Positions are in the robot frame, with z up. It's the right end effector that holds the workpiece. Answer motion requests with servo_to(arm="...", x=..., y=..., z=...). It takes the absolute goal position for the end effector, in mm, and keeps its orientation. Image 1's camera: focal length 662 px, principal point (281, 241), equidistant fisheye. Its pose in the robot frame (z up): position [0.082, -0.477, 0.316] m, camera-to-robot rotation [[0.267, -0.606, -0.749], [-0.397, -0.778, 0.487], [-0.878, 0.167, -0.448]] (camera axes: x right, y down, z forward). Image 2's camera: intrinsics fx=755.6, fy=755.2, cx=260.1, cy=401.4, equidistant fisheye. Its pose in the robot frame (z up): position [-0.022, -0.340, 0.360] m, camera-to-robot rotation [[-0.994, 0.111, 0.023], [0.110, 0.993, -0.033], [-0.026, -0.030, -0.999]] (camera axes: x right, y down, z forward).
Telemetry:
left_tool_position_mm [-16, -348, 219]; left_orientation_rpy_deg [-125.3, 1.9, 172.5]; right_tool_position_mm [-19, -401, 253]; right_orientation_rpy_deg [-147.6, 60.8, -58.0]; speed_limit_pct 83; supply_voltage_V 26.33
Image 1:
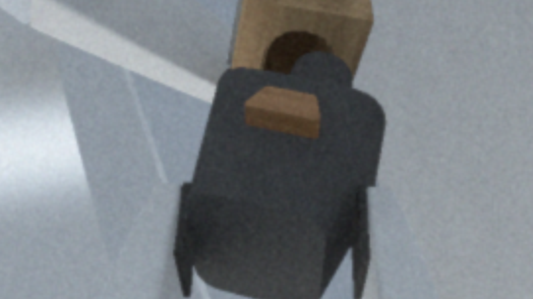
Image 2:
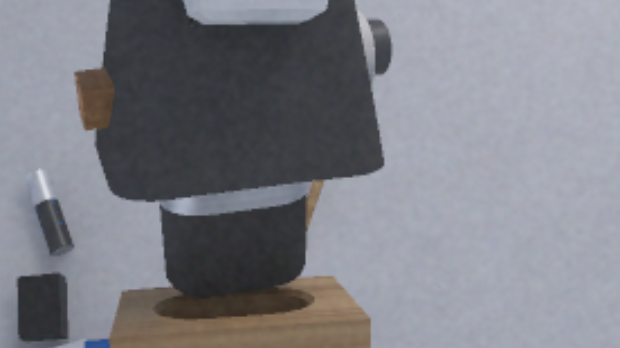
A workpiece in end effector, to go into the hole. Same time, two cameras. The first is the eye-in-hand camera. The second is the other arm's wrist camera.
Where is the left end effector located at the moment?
[-16, -348, 219]
